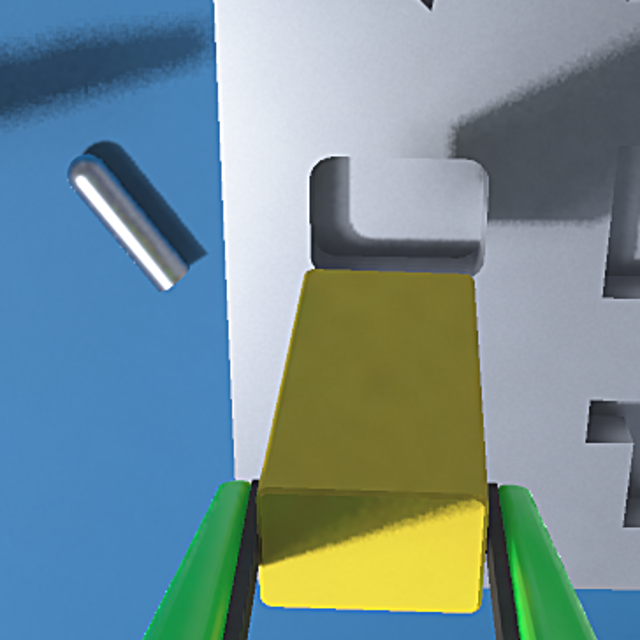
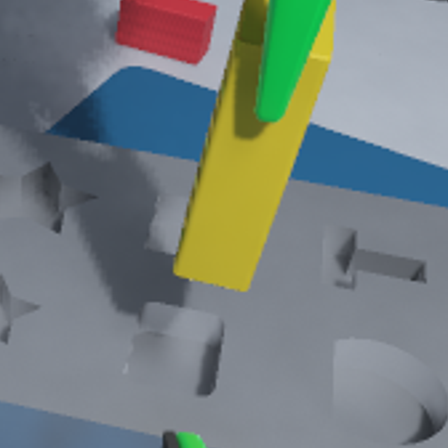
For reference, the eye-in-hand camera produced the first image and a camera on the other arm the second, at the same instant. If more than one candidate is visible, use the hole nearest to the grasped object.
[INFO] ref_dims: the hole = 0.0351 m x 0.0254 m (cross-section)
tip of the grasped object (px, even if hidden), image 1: x=388, y=320
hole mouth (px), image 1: x=398, y=220
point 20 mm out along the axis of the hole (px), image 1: x=399, y=257
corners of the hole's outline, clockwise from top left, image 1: x=309, y=156, x=490, y=159, x=483, y=280, x=310, y=277
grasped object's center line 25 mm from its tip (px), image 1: x=382, y=395
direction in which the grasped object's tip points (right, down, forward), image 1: [0.02, -0.50, 0.86]
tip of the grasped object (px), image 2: x=215, y=248
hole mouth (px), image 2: x=176, y=347
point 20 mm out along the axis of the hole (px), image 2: x=188, y=295
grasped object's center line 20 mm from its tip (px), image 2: x=235, y=186
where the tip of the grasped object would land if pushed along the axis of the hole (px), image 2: x=190, y=354
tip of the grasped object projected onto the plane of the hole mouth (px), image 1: x=388, y=240

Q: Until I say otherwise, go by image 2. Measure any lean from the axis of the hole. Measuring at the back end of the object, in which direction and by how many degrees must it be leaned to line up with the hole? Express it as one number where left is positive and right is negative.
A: +2.9°

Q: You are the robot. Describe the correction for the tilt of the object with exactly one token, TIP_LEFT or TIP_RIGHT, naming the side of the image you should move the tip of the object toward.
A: TIP_RIGHT

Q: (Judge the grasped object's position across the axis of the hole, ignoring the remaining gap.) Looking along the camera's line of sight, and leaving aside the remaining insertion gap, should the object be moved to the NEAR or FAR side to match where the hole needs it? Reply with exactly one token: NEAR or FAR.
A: FAR

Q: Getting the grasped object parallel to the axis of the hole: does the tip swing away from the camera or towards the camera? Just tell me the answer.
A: towards

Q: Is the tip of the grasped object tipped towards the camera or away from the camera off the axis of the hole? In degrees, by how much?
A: 1.8 deg away

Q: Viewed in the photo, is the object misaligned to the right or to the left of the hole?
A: Right

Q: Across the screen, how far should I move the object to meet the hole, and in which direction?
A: 4.3 mm to the left
